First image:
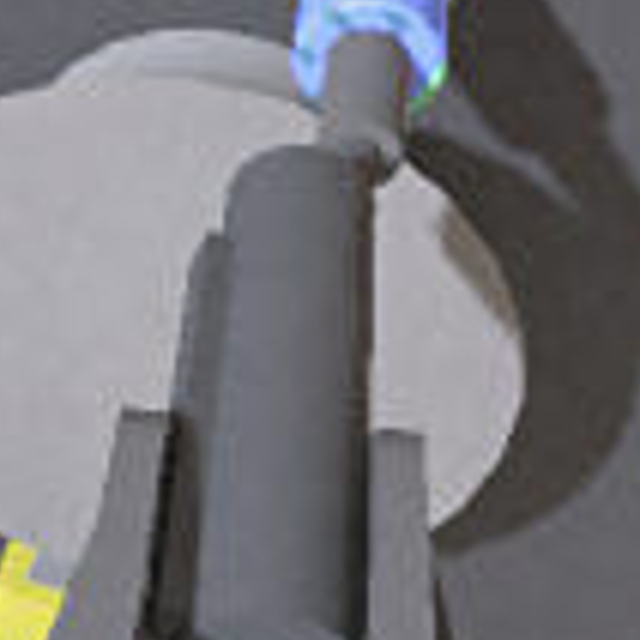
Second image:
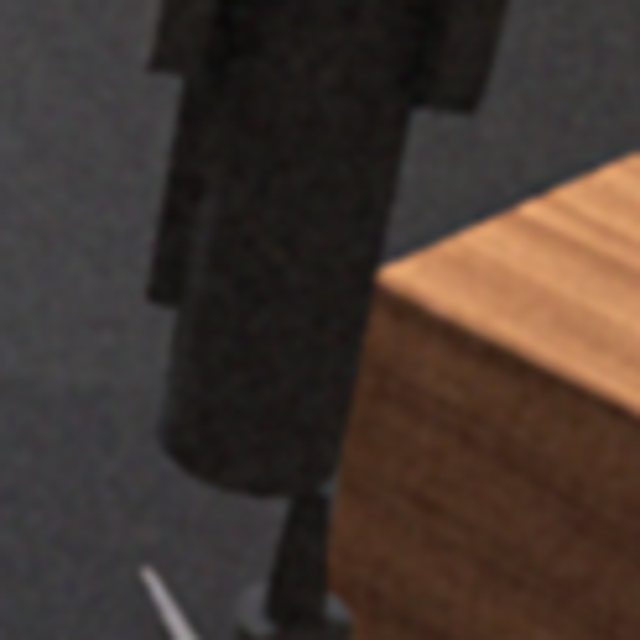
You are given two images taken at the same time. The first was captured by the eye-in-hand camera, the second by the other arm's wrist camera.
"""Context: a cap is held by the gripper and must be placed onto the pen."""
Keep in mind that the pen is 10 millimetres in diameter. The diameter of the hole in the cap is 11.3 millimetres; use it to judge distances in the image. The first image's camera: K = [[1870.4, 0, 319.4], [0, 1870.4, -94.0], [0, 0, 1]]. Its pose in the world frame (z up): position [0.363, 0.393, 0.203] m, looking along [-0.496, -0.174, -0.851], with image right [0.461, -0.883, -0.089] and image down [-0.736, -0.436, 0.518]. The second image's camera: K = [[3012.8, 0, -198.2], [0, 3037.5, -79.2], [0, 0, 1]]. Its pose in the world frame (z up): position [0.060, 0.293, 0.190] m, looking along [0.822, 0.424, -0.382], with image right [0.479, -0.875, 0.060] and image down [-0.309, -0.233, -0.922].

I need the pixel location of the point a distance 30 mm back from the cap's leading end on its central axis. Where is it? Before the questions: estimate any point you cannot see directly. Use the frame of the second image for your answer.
(314, 95)

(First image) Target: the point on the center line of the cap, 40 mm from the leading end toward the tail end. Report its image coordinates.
(275, 544)

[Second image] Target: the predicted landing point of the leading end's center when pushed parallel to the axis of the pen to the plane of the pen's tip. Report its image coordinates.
(243, 467)

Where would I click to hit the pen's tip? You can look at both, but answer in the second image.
(310, 499)

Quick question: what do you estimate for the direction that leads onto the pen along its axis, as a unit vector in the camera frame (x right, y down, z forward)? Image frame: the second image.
[-0.06, 0.92, 0.38]

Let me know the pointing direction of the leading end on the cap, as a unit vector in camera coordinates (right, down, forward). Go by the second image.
[-0.11, 0.92, 0.38]

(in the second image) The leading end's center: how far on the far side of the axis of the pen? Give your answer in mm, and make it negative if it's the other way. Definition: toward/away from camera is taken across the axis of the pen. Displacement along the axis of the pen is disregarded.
2.8

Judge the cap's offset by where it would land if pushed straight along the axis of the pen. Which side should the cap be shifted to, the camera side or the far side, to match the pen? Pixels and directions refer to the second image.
The camera side, 2.8 mm.

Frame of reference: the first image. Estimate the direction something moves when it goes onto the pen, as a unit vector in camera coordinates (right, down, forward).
[0.09, -0.52, 0.85]

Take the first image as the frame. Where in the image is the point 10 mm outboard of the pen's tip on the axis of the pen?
(342, 295)

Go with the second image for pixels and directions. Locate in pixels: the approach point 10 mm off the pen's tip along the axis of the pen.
(327, 384)

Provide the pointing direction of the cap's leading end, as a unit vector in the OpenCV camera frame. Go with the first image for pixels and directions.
[0.04, -0.52, 0.85]

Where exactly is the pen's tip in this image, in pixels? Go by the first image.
(350, 223)

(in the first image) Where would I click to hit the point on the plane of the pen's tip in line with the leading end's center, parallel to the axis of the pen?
(302, 190)

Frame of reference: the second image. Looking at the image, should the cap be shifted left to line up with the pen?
No

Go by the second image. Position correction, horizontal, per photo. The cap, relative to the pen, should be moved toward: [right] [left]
Right

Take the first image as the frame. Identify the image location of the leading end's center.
(301, 201)

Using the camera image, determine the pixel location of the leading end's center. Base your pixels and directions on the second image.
(246, 448)

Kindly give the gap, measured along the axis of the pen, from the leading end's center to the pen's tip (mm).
1.7 mm

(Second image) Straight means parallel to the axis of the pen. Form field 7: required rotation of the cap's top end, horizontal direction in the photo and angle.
Left, 3°

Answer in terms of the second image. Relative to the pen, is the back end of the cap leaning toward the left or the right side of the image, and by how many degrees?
Toward the right side, 3 degrees
